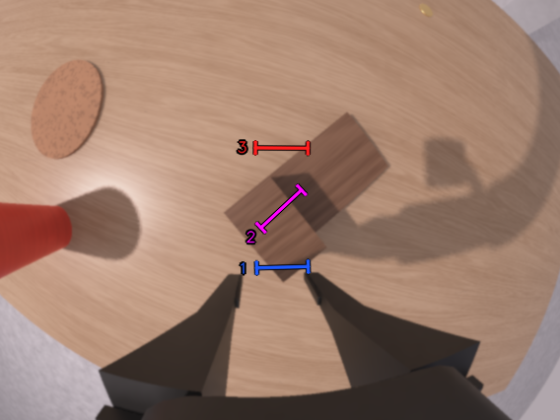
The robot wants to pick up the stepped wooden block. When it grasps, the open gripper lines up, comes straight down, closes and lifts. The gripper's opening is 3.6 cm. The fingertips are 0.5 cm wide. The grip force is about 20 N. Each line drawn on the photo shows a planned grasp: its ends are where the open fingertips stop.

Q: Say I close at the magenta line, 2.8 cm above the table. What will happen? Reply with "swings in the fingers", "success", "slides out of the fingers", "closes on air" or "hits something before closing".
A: hits something before closing
